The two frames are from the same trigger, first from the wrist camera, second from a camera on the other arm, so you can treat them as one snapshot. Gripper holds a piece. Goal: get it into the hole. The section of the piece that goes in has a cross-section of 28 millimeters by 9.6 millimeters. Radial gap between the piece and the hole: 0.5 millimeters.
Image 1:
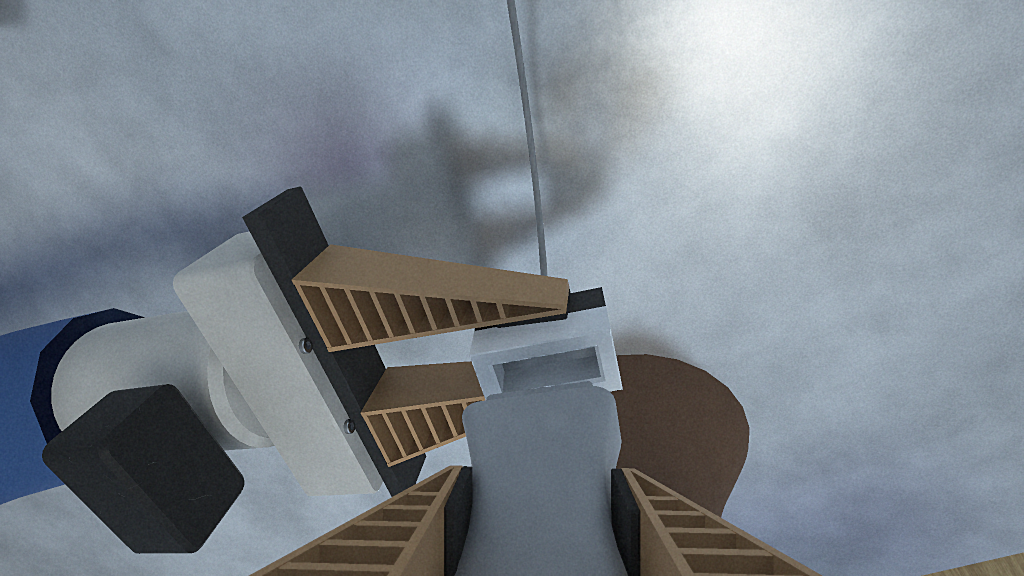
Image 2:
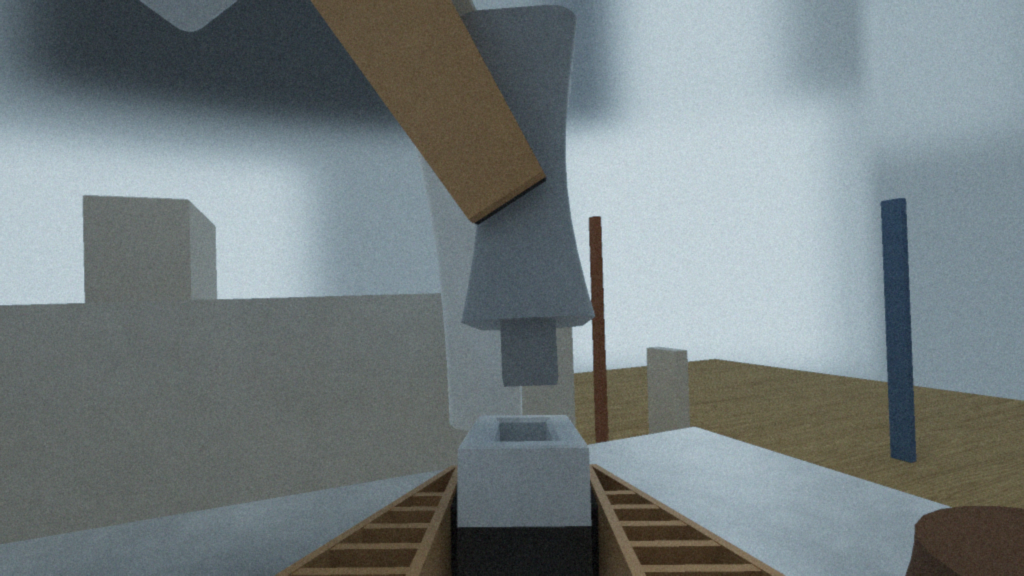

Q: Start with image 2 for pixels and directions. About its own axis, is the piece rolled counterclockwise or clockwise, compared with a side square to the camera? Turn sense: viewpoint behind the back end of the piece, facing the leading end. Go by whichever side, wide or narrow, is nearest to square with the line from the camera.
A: clockwise
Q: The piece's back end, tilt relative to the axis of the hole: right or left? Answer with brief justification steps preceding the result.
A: Leading end at (532, 381)
50 mm back along its center line: (521, 140)
If it were straight, that would be at (528, 139)
The difference has a component of 6.8 px left
At about 4.77 px/mm, that's 6.8 / 4.77 = 1.4 mm
Its back end leans asin(1.4 / 50) = 2° that way, so its leading end points right
Answer: left
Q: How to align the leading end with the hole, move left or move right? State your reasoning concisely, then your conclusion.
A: Leading end at (532, 381), hole at (523, 427)
Gap along the axis ≈ 9.1 mm
Pushed straight in, it lands at (533, 428)
Its miss has a component of 10.2 px right
Scale that way ≈ 5.08 px/mm
Offset = 10.2 / 5.08 = 2.0 mm
Answer: left
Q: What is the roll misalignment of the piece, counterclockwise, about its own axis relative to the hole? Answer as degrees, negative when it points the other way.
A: -3
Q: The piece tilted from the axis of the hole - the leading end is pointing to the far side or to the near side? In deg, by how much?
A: near side, 1°
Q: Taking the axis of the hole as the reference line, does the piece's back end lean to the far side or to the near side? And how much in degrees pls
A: far side, 1°
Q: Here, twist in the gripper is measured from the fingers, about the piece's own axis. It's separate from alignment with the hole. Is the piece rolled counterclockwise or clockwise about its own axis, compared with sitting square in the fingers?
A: counterclockwise
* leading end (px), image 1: (542, 401)
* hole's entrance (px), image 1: (546, 373)
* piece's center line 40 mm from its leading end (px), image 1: (542, 532)
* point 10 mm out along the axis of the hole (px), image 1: (547, 396)
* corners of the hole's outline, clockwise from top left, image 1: (492, 367), (594, 348), (601, 379), (501, 395)
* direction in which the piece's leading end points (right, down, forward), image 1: [0.04, -0.45, 0.89]
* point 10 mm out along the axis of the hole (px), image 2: (522, 376)
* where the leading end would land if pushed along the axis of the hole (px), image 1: (542, 379)
